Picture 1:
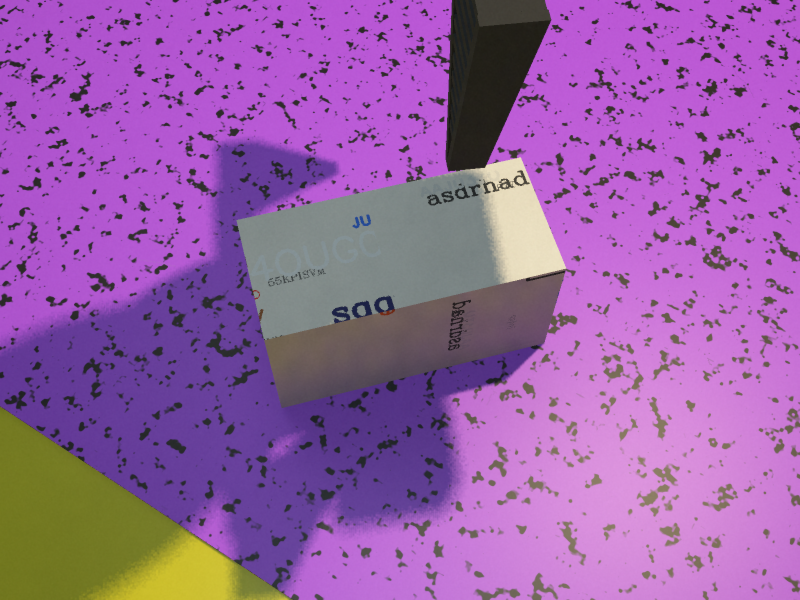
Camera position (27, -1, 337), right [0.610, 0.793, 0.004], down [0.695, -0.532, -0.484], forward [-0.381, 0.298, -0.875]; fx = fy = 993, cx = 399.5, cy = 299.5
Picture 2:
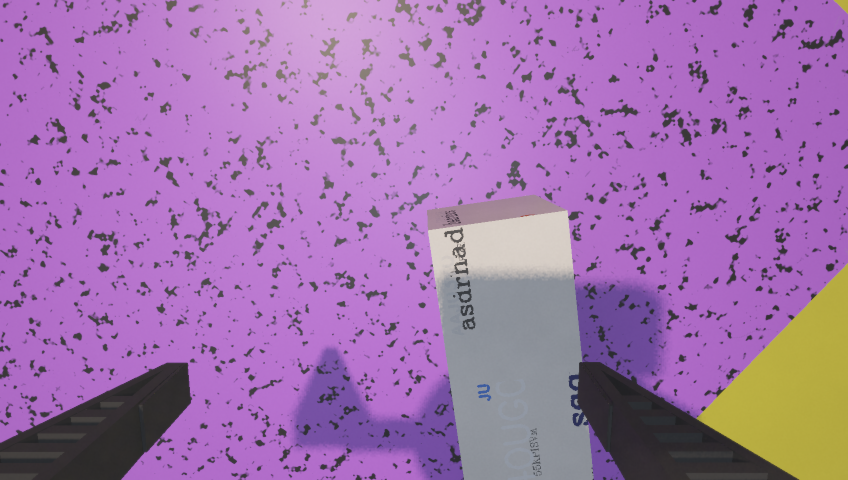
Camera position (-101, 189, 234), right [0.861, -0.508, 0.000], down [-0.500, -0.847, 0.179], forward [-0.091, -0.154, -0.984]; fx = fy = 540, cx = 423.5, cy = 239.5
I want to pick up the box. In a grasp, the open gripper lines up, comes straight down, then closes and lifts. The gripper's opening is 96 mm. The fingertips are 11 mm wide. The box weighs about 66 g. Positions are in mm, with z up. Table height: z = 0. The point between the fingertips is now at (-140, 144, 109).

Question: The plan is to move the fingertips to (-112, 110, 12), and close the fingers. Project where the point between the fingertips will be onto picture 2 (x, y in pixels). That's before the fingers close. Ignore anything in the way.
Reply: (496, 315)

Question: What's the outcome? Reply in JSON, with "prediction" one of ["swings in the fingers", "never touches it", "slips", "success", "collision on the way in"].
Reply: {"prediction": "success"}
